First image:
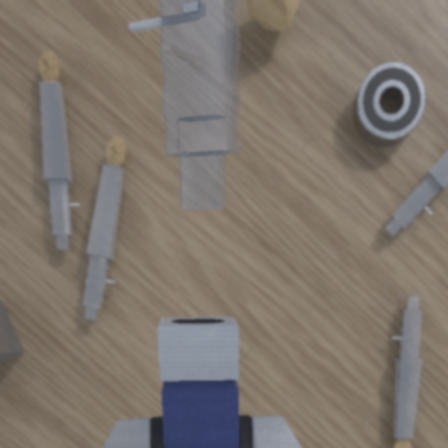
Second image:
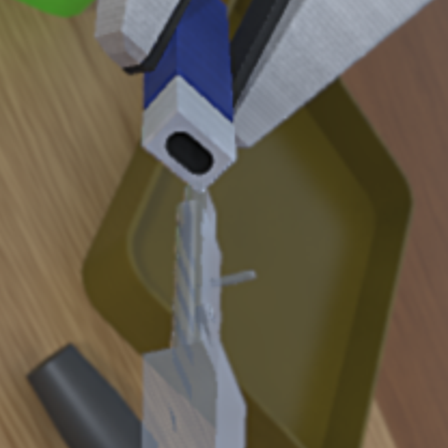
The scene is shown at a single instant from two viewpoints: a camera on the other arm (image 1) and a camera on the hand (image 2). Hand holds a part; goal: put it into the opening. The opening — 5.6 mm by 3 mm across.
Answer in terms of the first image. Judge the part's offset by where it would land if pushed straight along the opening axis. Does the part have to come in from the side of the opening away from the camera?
No
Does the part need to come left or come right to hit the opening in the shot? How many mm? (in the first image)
Left, 1 mm
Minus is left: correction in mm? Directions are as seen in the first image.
-1 mm
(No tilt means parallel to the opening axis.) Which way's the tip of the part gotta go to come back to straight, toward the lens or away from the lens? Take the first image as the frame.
Away
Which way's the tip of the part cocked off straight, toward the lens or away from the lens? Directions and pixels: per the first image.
Toward
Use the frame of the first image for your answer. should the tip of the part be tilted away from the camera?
yes
